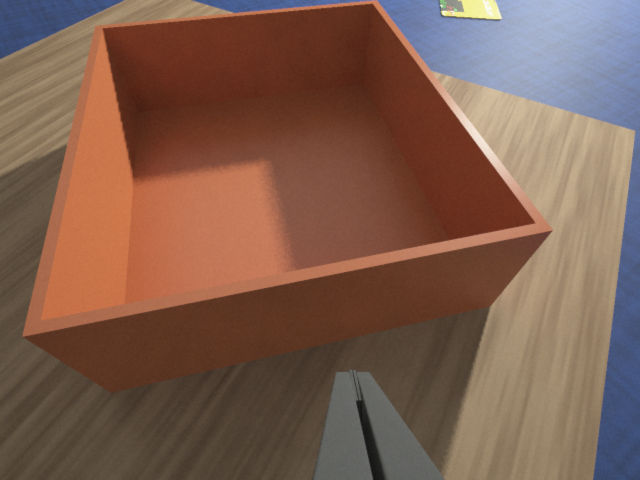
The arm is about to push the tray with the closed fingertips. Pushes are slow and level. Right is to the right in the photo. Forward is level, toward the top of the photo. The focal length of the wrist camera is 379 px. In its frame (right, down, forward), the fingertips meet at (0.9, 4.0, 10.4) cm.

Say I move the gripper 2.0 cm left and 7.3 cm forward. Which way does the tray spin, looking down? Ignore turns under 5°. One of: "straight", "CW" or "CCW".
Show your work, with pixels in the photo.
The push goes from (351, 384) to (290, 189).
In the photo, it goes mostly up.
The center of mass is at (275, 166). Projected to the push's height, it's at (269, 116).
The push's line passes through the center of mass.
Pushing up, through the center of mass, slides it with almost no turn.
Answer: straight

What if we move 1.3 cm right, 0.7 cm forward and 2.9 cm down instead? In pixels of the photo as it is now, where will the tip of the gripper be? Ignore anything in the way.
(382, 387)

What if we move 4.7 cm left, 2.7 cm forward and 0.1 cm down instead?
(200, 297)

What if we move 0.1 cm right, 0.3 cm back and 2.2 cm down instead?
(349, 414)

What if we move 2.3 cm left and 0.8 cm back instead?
(265, 414)

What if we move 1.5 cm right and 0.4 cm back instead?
(408, 399)

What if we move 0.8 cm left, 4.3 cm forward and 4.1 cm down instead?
(321, 309)

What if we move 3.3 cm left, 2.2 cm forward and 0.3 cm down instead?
(243, 313)
